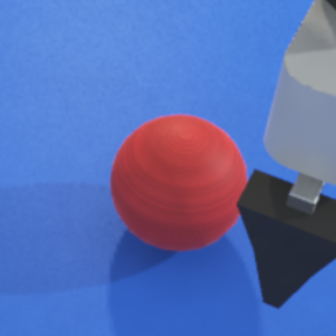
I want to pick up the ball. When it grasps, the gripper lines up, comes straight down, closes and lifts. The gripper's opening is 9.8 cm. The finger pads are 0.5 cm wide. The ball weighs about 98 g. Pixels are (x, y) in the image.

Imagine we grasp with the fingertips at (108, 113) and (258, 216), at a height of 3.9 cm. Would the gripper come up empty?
No.
